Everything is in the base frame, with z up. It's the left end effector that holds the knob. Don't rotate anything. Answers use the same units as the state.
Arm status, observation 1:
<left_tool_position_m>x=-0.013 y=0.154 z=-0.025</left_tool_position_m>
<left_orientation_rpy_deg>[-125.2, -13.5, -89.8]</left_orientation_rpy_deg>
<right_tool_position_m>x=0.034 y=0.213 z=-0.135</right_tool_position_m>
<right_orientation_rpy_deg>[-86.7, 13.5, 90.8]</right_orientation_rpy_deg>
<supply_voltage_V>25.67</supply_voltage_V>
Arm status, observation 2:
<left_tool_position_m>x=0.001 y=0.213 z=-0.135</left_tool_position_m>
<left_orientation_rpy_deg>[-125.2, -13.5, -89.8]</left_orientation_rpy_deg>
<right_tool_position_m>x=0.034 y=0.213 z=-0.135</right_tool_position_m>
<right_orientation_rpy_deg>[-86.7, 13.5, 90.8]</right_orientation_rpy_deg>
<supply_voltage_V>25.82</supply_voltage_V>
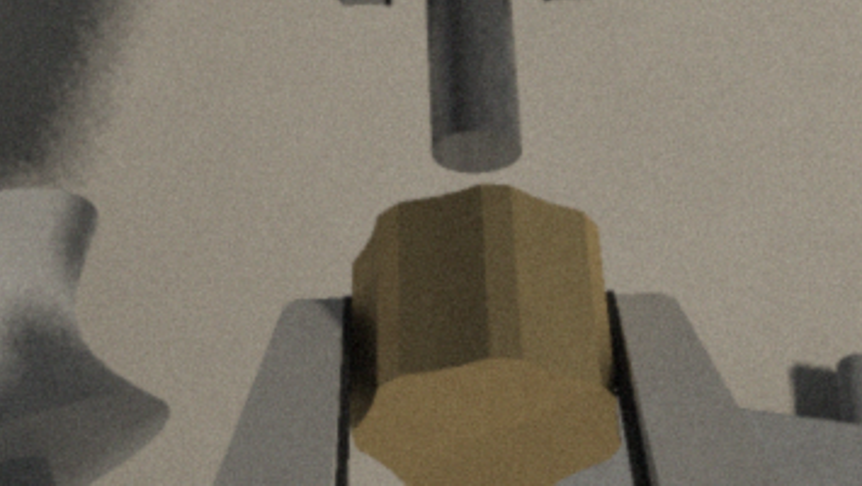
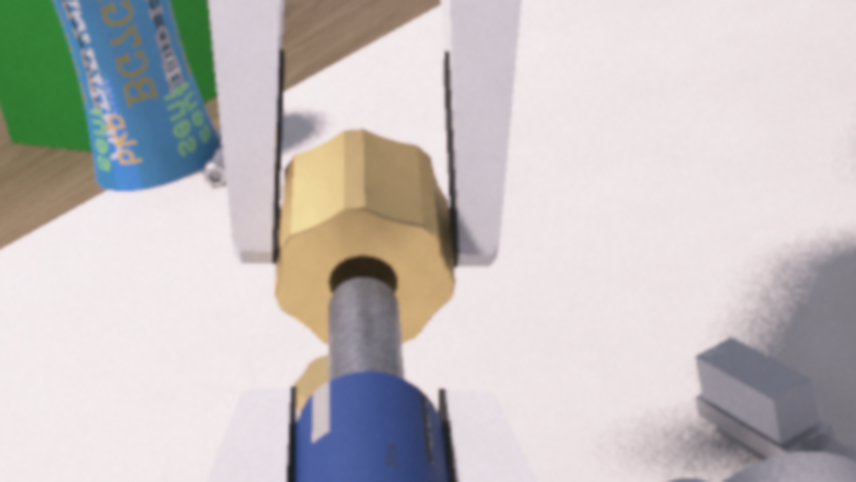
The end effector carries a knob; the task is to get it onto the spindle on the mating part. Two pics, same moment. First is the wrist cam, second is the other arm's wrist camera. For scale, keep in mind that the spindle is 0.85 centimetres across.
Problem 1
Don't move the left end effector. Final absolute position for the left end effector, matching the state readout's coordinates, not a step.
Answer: x=0.001 y=0.213 z=-0.135
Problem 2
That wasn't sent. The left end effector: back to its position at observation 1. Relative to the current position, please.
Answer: x=-0.014 y=-0.059 z=0.110
